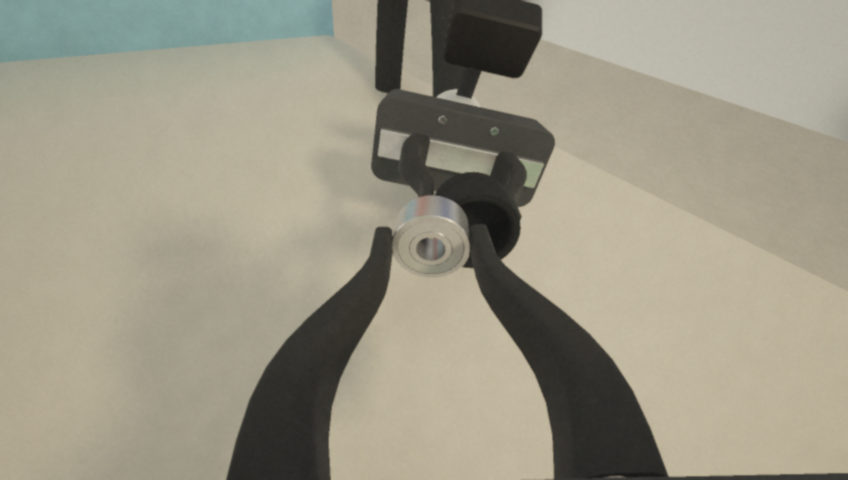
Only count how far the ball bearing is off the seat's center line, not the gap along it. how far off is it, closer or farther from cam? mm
closer, 9 mm

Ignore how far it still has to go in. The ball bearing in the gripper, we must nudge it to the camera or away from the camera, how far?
Away from the camera, 9 mm.

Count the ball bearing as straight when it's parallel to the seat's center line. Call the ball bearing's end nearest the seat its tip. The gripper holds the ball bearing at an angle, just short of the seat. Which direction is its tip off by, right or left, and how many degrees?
Right, 4 degrees

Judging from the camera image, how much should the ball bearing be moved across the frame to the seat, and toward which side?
17 mm toward the right
